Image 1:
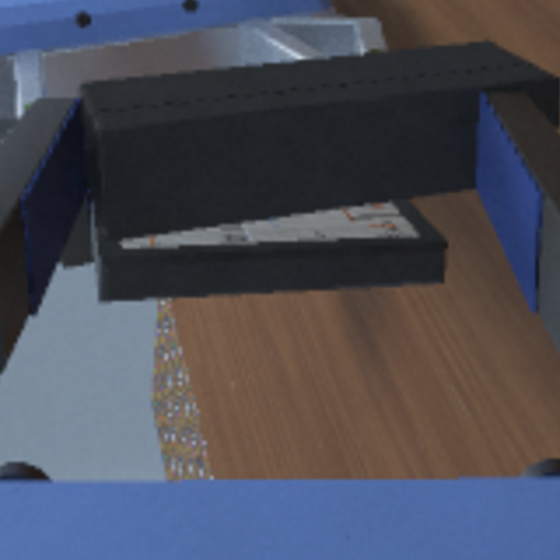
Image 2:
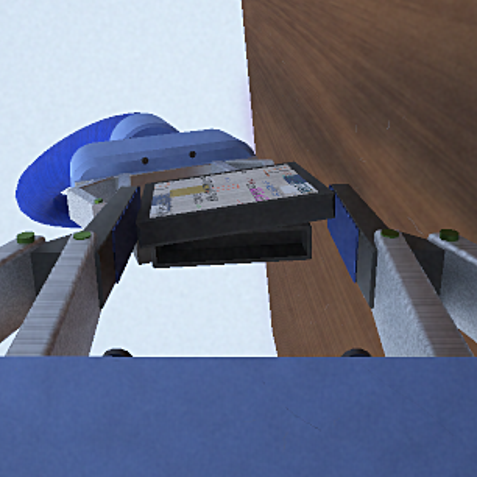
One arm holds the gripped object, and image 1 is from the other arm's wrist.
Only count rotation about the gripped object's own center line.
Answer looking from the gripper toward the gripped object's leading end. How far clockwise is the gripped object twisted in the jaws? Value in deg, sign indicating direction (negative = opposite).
-7
